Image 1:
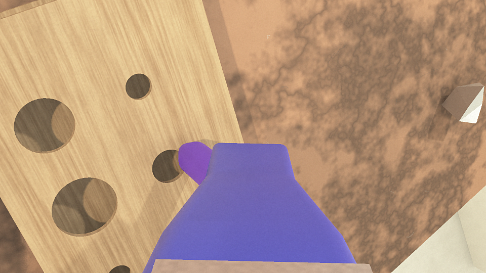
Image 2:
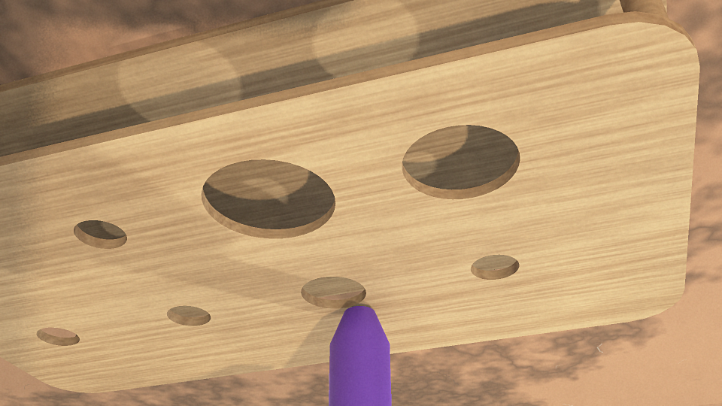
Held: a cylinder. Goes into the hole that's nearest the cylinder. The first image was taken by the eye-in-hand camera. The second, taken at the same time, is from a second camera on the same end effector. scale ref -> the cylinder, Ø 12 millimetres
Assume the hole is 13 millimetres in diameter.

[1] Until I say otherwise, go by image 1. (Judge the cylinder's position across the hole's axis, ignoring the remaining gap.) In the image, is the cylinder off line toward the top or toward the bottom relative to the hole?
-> Toward the top
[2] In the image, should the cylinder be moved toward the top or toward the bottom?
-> Bottom
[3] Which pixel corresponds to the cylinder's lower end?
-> (186, 151)
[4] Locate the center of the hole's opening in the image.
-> (169, 166)
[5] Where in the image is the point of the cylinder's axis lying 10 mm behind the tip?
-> (197, 160)
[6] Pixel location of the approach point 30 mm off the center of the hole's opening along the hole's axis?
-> (202, 198)
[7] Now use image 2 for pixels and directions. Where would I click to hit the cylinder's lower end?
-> (359, 313)
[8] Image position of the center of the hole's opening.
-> (333, 293)
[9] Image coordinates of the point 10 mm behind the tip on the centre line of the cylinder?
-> (359, 358)
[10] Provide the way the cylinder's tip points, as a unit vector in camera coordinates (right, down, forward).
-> [0.00, -0.81, 0.59]
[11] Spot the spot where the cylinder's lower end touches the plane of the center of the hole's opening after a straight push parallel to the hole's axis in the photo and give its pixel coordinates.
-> (359, 308)
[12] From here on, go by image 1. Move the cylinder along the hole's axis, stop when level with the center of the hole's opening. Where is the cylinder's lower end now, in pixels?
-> (185, 150)
